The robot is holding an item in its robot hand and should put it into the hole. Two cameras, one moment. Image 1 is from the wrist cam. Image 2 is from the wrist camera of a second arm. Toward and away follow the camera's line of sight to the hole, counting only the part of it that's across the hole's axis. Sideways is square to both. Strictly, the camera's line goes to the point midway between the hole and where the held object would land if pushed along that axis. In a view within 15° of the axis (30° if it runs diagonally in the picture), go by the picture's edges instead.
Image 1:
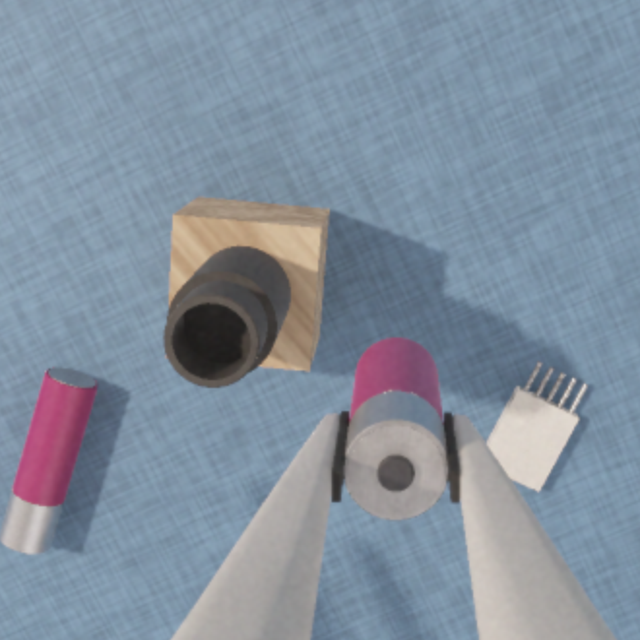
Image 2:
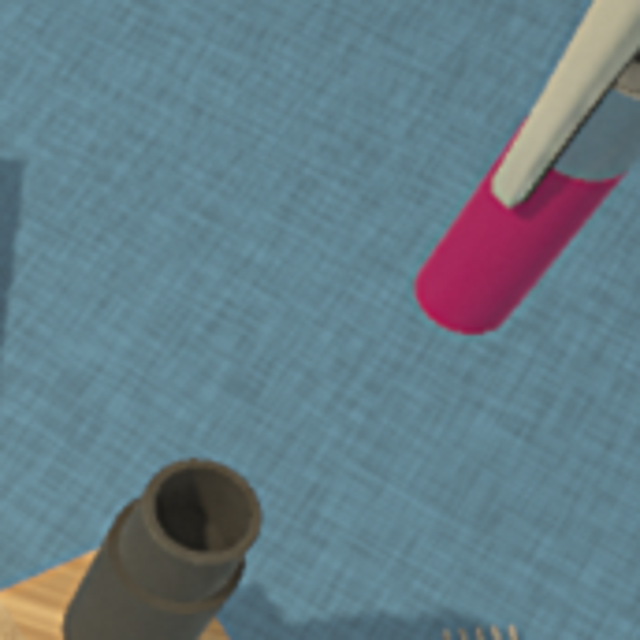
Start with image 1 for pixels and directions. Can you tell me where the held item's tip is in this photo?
(396, 377)
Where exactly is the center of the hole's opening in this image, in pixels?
(211, 341)
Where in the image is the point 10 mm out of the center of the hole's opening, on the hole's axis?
(203, 353)
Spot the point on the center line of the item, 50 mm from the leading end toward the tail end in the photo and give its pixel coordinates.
(395, 471)
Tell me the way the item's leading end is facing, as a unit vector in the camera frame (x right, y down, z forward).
[0.01, -0.25, 0.97]
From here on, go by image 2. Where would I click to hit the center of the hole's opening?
(202, 509)
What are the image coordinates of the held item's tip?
(462, 295)
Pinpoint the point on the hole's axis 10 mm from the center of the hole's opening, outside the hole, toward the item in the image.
(221, 479)
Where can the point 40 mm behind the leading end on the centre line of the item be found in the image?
(603, 109)
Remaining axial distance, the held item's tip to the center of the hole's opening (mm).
31.1 mm
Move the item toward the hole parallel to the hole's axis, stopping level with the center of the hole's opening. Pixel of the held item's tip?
(379, 405)
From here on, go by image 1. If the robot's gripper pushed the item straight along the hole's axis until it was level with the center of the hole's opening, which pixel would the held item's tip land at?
(396, 337)
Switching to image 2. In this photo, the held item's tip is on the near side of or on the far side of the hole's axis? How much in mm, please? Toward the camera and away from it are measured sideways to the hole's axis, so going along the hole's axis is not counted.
far side, 34.3 mm
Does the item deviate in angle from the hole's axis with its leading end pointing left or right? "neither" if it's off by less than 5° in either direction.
neither
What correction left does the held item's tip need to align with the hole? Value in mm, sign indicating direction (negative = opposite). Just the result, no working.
13.5
